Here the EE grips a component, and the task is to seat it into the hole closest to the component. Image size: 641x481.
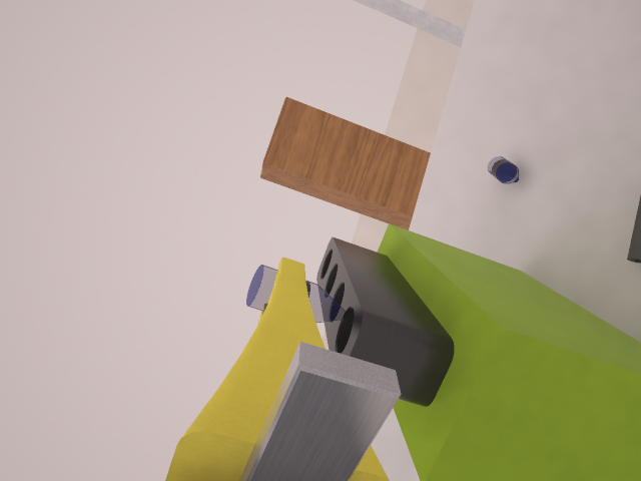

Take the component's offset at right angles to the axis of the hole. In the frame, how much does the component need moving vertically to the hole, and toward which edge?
6.5 mm, toward the bottom edge
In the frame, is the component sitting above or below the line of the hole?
Above
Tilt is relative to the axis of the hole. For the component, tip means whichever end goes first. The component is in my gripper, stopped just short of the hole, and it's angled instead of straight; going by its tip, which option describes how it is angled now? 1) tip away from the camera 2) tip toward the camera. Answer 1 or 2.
1
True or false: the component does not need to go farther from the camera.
True
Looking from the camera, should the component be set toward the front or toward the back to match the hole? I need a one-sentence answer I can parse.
It should be set toward the front.
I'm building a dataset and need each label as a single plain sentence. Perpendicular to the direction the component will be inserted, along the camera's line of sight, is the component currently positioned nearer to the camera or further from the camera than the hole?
It is positioned further from the camera.
